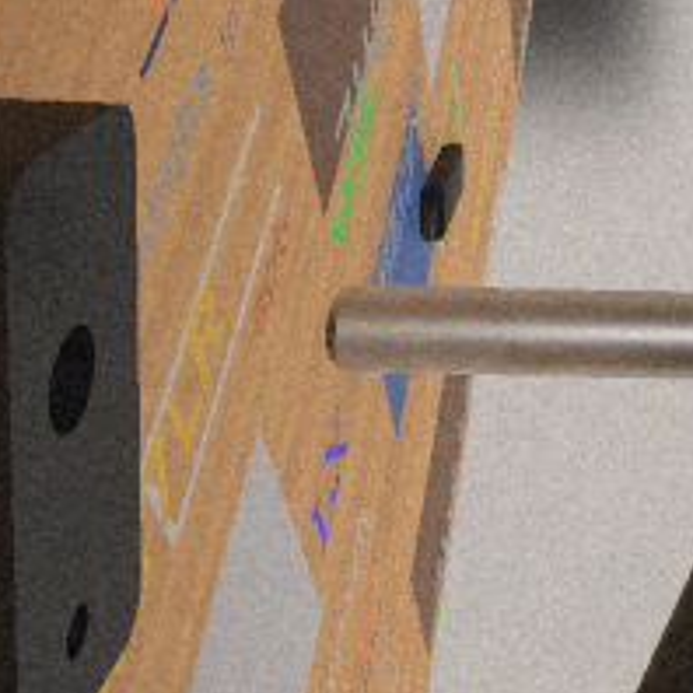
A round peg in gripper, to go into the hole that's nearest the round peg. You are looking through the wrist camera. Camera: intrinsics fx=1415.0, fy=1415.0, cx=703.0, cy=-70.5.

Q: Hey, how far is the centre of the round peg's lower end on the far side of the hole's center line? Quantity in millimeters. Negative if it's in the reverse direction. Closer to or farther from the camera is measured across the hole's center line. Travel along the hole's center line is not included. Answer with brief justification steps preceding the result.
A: Tip at x=333, y=327, hole at x=72, y=379
Gap along the axis ≈ 18.6 mm
Pushed straight in, it lands at x=94, y=317
Its miss has a component of 11.0 px to the far side
Scale that way ≈ 5.1 px/mm
Offset = 11.0 / 5.1 = 2.2 mm
=> 2.2
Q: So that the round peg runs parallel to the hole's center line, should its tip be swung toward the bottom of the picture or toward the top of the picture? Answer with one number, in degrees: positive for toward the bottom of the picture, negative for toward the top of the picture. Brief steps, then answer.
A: Tip at x=333, y=327
20 mm back along its center line: x=589, y=333
If it were straight, that would be at x=590, y=338
The difference has a component of 5.0 px toward the top of the picture
At about 13.35 px/mm, that's 5.0 / 13.35 = 0.4 mm
Its rear end leans asin(0.4 / 20) = 1° that way, so its tip points toward the bottom of the picture
=> -1
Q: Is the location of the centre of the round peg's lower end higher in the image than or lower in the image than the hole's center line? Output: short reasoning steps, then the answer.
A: Tip at x=333, y=327, hole at x=72, y=379
Gap along the axis ≈ 18.6 mm
Pushed straight in, it lands at x=94, y=317
Its miss has a component of 62.9 px toward the top of the picture
Scale that way ≈ 13.79 px/mm
Offset = 62.9 / 13.79 = 4.6 mm
=> higher
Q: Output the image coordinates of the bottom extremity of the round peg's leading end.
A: x=330, y=358
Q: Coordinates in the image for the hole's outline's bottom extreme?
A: x=63, y=436
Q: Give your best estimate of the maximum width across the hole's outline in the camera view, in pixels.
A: 113
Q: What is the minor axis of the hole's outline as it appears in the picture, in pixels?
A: 42
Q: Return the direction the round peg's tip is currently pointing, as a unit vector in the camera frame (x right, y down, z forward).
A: [-1.00, -0.02, 0.01]
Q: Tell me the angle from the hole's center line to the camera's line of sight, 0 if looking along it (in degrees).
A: 69
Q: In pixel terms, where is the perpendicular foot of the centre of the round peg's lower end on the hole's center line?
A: x=320, y=389
